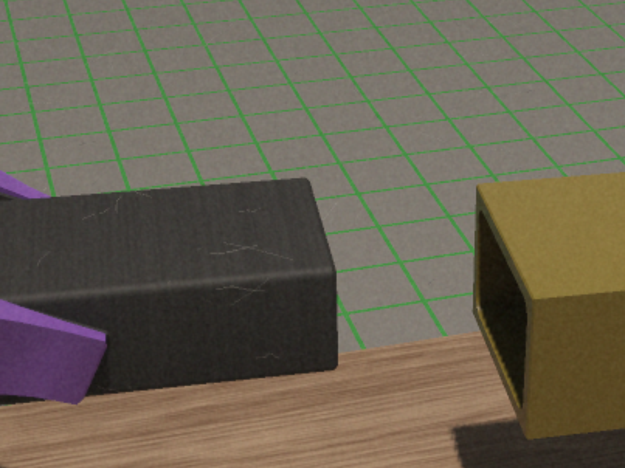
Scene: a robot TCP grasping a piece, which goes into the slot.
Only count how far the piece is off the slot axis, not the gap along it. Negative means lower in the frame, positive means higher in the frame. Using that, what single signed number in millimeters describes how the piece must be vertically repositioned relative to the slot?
-11.0 mm
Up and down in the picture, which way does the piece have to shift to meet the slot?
Down
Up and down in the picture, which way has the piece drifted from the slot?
Up
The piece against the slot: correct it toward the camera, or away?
away
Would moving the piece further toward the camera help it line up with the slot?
No
